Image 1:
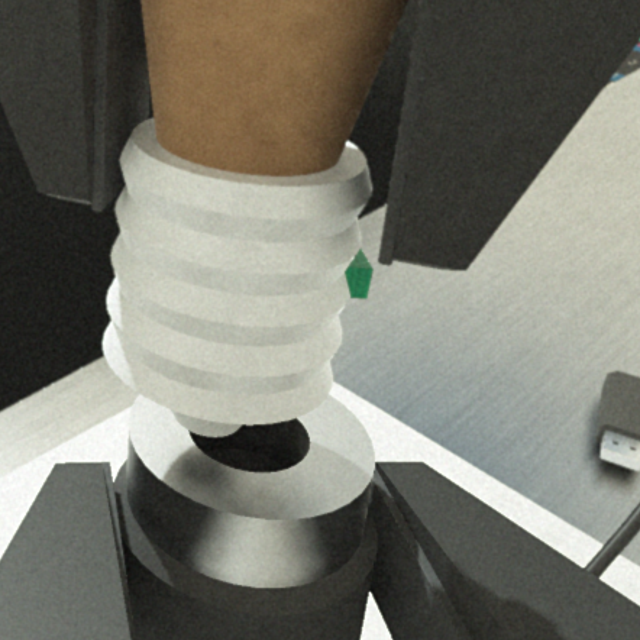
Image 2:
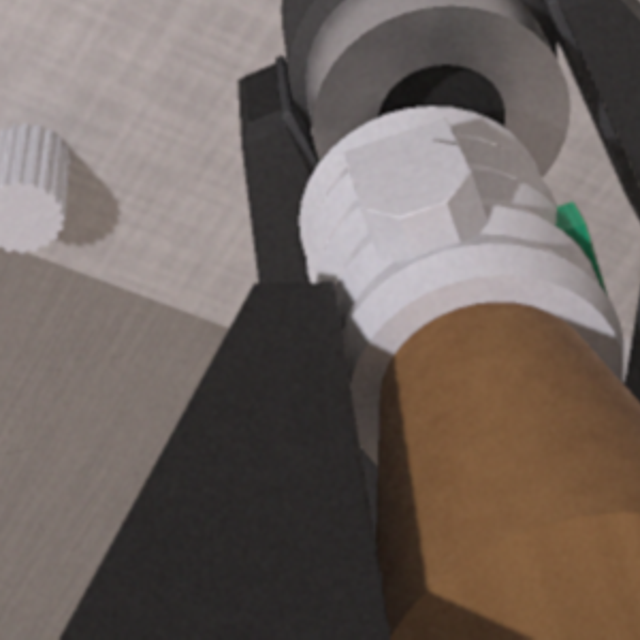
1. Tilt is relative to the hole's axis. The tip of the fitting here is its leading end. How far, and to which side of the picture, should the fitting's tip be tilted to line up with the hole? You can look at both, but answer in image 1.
2.8° to the right
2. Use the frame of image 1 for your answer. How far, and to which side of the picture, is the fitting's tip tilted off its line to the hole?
2.8° to the left
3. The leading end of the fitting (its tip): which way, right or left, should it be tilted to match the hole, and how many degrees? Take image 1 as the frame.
Right, 2.8°
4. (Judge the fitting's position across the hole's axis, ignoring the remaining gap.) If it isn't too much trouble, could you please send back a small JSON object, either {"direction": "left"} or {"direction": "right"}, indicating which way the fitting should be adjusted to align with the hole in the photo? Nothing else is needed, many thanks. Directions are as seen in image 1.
{"direction": "right"}
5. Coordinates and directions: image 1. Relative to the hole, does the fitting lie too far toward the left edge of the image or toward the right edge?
It lies too far toward the left edge.
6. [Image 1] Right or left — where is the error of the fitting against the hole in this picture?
Left
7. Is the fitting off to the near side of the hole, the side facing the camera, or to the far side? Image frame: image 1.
near
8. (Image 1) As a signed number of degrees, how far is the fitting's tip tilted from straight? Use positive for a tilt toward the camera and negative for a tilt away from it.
+1.6°
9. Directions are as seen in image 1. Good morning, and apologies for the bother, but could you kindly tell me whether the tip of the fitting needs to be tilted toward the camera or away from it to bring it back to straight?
Away
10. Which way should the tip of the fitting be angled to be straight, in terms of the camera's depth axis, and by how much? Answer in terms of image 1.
Away from the camera, 1.6°
